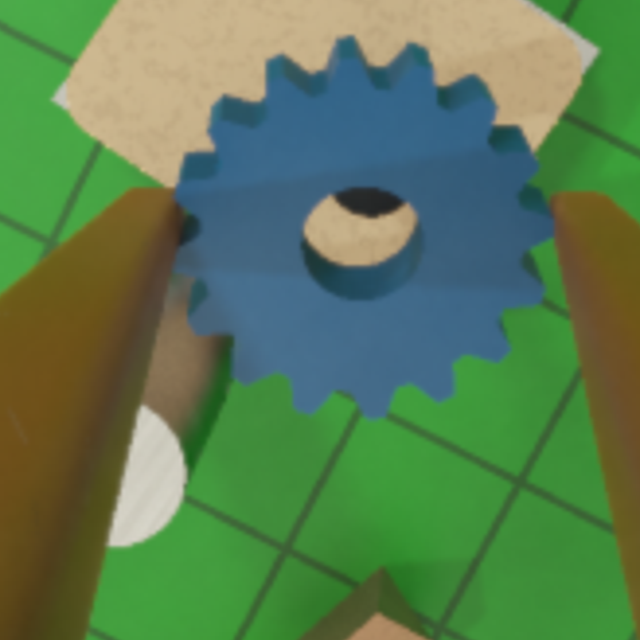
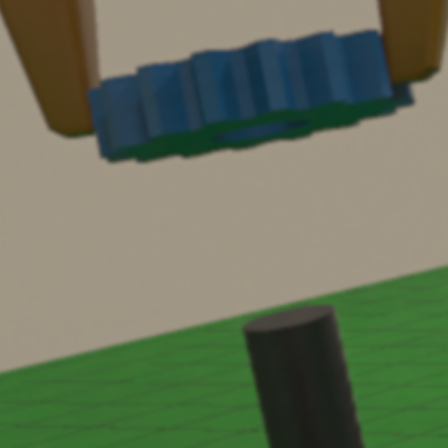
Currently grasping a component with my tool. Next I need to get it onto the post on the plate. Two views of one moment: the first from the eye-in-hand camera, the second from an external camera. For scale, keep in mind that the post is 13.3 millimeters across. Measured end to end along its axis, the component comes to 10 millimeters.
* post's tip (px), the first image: [371, 170]
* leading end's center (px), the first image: [358, 212]
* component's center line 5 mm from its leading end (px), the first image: [360, 228]
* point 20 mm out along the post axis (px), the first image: [371, 195]
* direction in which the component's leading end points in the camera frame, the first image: [-0.06, -0.22, 0.97]
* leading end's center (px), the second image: [261, 130]
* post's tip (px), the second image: [288, 317]
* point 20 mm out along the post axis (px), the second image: [258, 181]
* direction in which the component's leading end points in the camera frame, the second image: [0.21, 0.98, -0.04]
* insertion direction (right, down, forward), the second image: [0.17, 0.97, 0.17]
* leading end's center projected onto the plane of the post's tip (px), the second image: [301, 314]
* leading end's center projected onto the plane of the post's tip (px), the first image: [360, 176]
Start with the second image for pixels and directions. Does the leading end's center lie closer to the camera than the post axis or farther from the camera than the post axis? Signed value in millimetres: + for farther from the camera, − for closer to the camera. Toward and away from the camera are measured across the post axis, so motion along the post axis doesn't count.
0
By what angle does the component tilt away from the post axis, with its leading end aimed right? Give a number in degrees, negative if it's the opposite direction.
-1
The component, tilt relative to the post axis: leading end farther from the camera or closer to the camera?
closer
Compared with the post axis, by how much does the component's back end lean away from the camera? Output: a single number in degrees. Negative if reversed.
+12
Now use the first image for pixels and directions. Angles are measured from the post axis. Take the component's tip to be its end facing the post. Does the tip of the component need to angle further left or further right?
Further right
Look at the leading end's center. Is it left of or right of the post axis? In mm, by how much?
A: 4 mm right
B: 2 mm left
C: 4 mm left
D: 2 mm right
B
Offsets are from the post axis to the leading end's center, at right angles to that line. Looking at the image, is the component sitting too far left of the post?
Yes
